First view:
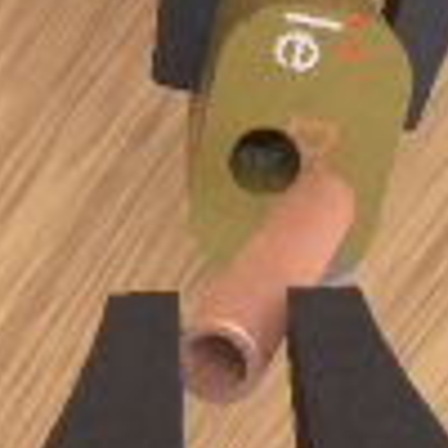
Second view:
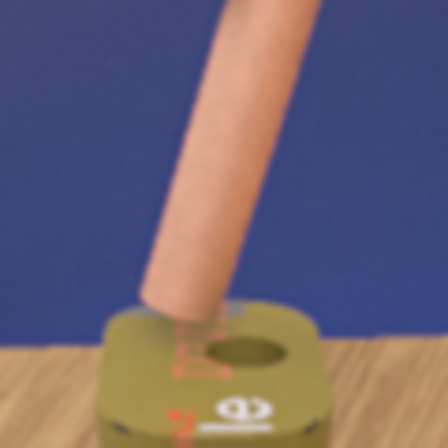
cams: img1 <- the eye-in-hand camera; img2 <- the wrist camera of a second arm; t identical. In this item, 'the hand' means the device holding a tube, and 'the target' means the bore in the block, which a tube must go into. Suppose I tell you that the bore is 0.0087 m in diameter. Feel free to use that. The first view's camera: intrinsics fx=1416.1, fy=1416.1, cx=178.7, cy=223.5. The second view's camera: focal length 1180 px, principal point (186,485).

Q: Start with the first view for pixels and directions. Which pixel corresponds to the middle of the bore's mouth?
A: (265,161)
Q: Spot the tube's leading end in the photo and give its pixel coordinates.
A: (319,205)
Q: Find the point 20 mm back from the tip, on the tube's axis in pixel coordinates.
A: (280,264)
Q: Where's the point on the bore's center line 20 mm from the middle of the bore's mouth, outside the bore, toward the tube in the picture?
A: (274,218)
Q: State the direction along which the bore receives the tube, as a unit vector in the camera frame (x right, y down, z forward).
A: [0.00, -0.35, 0.94]
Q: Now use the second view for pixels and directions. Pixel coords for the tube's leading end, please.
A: (179,305)
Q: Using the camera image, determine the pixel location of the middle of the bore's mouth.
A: (246,352)
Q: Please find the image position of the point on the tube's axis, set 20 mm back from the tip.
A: (236,120)
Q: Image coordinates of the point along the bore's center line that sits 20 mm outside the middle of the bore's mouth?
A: (251,163)
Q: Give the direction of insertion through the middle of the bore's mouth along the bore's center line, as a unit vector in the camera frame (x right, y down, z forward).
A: [0.00, 0.87, 0.49]
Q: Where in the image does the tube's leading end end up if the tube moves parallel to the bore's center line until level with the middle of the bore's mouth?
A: (179,342)
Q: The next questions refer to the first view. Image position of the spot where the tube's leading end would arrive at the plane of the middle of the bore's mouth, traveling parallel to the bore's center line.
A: (316,193)
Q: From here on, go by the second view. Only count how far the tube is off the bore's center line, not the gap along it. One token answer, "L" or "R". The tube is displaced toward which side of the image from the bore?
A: L
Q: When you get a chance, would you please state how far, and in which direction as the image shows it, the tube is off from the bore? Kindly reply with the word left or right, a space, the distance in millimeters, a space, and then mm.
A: left 7 mm
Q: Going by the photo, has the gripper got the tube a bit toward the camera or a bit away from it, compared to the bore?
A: A bit away from the camera, 3 mm.
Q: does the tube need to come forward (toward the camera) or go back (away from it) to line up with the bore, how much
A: forward, 3 mm
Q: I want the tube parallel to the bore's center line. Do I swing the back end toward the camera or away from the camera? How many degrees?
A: Toward, 4°
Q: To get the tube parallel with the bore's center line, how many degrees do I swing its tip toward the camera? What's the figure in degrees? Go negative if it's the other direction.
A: -4
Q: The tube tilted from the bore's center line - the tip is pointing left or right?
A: Left
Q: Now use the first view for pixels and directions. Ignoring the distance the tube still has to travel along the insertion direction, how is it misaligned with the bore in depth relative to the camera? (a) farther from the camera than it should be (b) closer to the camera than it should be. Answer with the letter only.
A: a
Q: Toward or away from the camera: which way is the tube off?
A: Away from the camera
